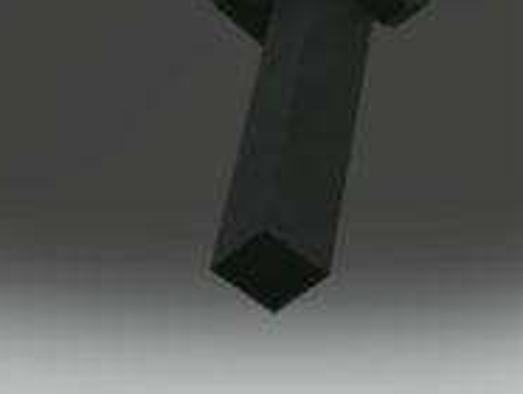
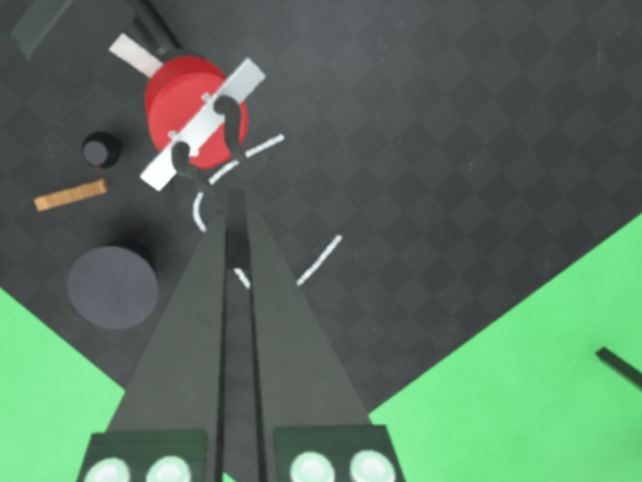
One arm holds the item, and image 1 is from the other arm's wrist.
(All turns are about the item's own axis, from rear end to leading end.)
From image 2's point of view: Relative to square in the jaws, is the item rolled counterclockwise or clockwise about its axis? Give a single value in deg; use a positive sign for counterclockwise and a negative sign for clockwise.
-3
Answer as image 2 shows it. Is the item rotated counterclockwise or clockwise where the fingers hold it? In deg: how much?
clockwise, 3°
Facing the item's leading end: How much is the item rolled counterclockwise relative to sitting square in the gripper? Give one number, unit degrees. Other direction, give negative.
3
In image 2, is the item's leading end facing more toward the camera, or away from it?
away
